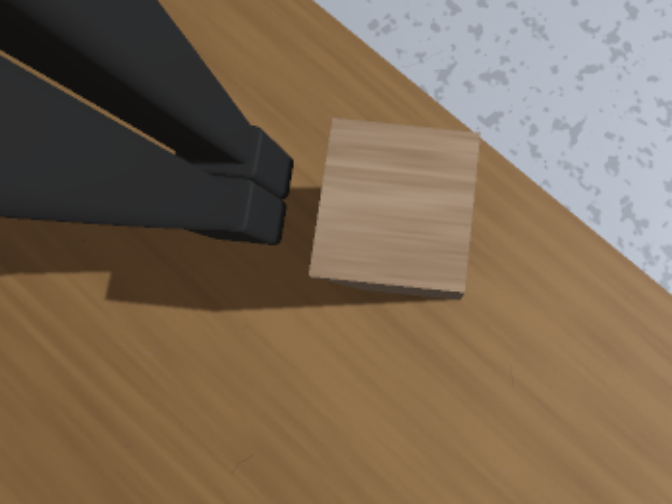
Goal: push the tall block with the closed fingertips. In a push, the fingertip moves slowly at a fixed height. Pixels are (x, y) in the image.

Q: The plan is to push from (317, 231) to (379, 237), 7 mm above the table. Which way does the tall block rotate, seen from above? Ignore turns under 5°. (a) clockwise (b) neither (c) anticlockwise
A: b
